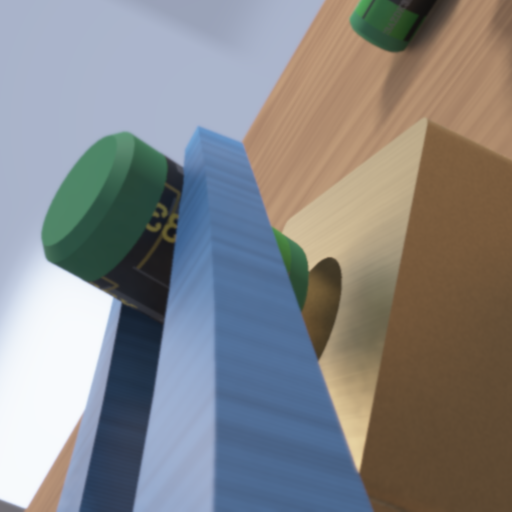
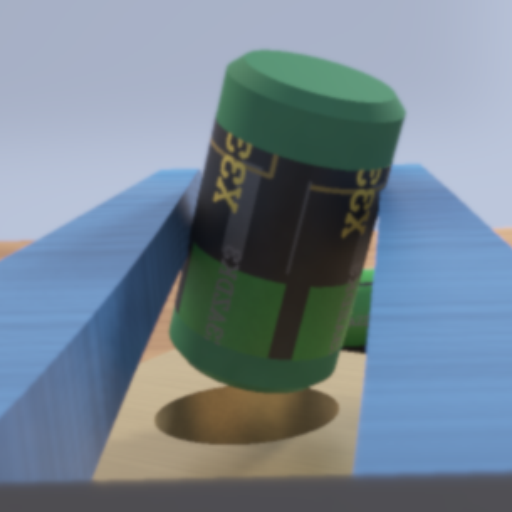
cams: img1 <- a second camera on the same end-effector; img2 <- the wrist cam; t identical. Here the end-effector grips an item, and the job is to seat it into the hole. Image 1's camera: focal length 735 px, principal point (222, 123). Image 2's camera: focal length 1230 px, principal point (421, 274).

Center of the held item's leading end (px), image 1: (268, 303)
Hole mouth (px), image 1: (305, 323)
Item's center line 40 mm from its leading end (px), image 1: (95, 199)
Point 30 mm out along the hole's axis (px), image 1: (163, 262)
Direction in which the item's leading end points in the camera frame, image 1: [0.75, 0.53, 0.39]
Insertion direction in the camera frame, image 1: [0.90, 0.42, 0.14]
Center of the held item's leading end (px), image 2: (250, 357)
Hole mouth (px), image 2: (247, 412)
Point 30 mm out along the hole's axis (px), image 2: (236, 213)
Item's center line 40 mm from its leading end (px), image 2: (314, 100)
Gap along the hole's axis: 8.4 mm
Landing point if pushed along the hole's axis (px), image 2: (253, 411)
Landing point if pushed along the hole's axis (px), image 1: (308, 320)
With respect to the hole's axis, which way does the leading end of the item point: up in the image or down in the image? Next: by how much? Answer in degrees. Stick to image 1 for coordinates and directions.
Down, 6°
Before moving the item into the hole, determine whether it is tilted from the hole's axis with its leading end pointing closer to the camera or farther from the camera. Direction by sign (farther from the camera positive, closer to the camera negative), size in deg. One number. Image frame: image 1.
+17
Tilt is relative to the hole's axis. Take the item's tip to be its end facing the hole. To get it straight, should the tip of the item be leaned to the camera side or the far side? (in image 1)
Lean it 17° to the camera side.
